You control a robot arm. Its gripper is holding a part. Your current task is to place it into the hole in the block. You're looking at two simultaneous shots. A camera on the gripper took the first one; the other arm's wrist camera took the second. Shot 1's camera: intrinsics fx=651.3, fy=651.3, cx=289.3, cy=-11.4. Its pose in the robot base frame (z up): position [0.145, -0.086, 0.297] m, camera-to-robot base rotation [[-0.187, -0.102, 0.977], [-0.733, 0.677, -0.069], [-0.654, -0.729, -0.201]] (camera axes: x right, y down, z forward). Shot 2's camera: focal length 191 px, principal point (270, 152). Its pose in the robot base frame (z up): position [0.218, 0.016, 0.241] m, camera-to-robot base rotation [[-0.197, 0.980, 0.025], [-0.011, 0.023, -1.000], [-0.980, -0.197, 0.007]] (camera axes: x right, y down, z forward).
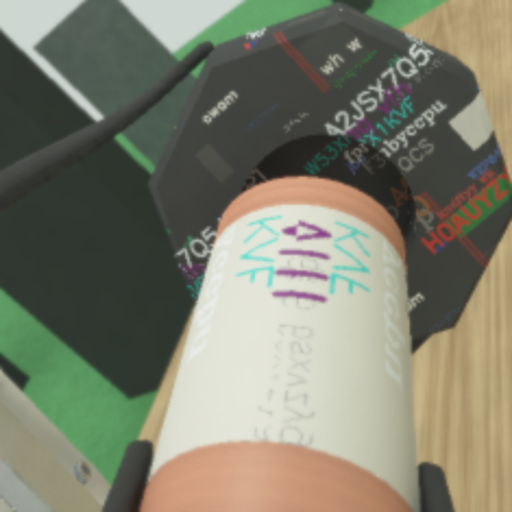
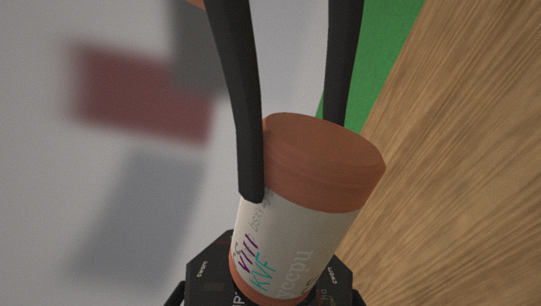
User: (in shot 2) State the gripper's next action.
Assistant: Tilt the part's rear end 12° left and 18° farther from the camera, pivoting on its leading end. Shift the part 2 mm right and 3 mm farther from the camera. Then push it straight in.
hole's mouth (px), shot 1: (326, 222)
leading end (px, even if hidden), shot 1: (310, 242)
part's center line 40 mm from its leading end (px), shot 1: (287, 460)
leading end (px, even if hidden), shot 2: (271, 260)
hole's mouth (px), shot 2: (275, 272)
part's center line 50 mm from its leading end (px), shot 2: (310, 162)
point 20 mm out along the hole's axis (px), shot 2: (277, 231)
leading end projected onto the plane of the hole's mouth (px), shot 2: (270, 276)
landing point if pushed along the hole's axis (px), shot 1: (310, 223)
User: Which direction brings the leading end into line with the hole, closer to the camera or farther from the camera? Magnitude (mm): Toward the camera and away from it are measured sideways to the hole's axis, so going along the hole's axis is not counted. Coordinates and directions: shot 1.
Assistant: 0 mm
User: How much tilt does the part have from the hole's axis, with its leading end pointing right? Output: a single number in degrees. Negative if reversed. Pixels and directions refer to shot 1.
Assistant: 6
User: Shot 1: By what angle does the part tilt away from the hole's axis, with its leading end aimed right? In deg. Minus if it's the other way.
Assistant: 6
